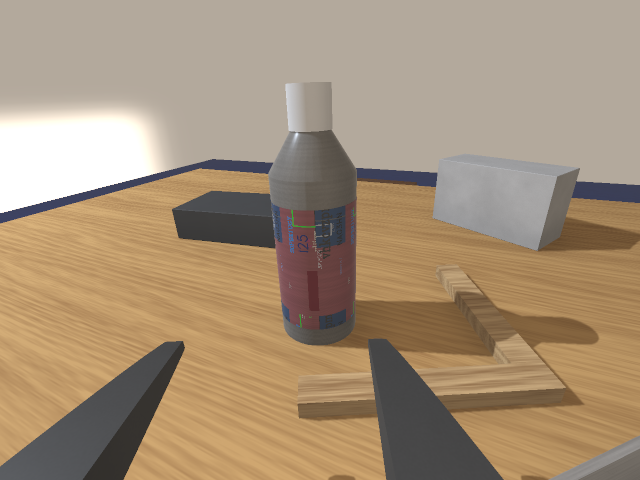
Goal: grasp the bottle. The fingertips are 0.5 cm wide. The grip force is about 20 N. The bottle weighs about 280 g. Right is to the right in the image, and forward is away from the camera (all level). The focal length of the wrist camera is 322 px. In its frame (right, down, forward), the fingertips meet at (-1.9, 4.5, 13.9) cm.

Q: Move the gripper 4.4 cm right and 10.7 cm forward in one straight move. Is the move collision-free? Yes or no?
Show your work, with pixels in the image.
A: Path of the gripper's tip: (275, 343) to (353, 239)
Height above the table: 7.3 cm to 7.3 cm
After 9.4 cm, a finger hits the bottle at (284, 250).
Answer: No

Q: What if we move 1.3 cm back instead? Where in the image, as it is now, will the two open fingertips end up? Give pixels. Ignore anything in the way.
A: (171, 366) and (372, 364)

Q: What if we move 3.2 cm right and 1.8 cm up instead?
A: (253, 307) and (450, 304)

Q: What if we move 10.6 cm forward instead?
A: (239, 242) and (348, 239)

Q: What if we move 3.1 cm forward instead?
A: (206, 301) and (359, 299)
